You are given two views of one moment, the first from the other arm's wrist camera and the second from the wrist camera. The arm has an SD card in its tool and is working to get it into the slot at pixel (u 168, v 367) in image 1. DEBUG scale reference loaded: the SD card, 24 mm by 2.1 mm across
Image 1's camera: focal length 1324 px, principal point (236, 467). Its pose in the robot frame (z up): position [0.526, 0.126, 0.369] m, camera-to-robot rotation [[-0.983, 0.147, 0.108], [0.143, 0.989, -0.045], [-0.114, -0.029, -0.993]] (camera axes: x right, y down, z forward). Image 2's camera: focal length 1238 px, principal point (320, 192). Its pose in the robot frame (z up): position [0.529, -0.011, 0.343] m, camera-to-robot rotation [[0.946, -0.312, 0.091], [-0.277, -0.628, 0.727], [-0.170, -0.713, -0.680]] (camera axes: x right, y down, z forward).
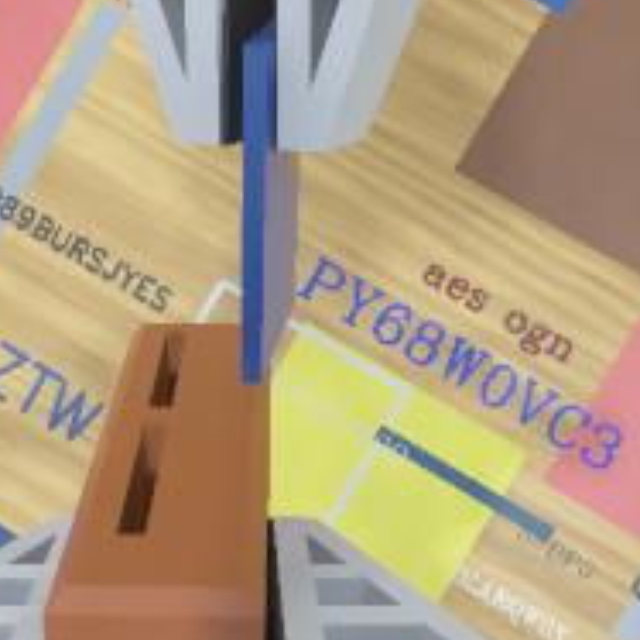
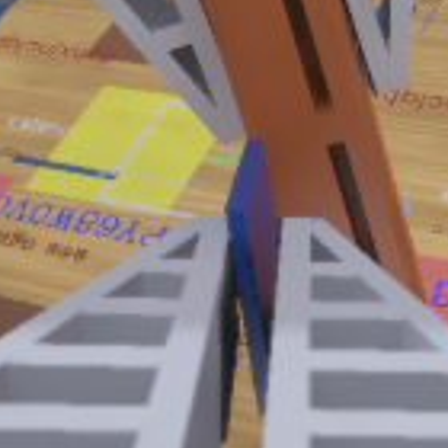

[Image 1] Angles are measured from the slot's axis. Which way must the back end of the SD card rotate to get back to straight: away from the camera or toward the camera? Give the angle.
Away from the camera, 2°
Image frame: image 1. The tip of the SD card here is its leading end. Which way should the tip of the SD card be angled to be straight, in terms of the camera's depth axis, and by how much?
Toward the camera, 2°
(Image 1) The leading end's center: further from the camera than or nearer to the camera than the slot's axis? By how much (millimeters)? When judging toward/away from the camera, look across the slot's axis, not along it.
6 mm nearer
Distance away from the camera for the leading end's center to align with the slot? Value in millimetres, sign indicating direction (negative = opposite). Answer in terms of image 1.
+6
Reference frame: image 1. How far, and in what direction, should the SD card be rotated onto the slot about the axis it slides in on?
8 degrees counterclockwise
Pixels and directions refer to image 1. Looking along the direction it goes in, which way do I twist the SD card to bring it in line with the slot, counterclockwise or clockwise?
Twist it 8° counterclockwise.
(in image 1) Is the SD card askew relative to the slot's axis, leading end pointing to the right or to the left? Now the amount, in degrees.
0°
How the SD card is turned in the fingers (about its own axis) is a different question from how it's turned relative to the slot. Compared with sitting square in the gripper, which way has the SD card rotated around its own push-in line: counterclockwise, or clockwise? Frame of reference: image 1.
It has rotated counterclockwise, by 9 degrees.
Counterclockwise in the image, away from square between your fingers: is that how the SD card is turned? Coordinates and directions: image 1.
Yes
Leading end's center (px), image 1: (270, 340)
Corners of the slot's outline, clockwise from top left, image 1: (166, 332), (187, 332), (171, 408), (147, 408)
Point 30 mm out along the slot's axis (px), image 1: (162, 88)
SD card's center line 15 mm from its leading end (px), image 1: (272, 200)
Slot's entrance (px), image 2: (359, 226)
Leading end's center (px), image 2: (268, 226)
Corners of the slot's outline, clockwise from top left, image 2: (326, 145), (343, 140), (392, 303), (375, 308)
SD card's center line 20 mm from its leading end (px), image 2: (258, 277)
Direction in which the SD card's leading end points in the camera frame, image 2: [0.02, -0.27, 0.96]
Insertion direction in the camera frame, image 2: [0.00, -0.30, 0.95]
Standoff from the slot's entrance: 5 mm
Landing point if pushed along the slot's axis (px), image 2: (269, 214)
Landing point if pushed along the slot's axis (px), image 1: (269, 384)
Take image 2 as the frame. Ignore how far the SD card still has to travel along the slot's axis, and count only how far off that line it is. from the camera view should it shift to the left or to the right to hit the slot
to the right
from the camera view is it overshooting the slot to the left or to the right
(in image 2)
to the left
